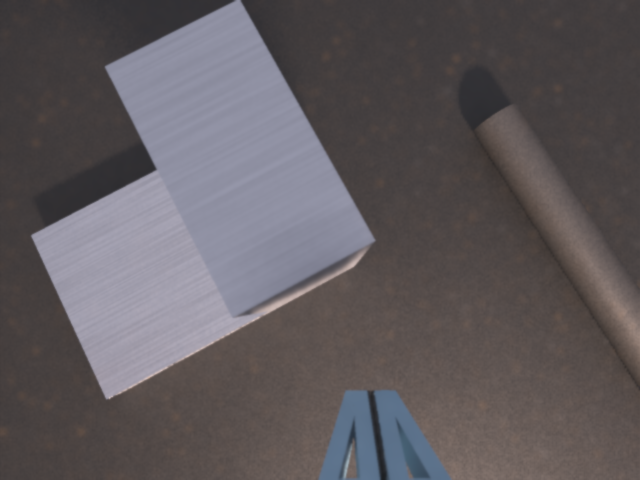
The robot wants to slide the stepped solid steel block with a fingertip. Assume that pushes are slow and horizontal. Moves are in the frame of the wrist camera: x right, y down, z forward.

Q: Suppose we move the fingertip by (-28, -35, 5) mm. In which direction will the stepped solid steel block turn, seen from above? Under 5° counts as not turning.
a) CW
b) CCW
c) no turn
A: c
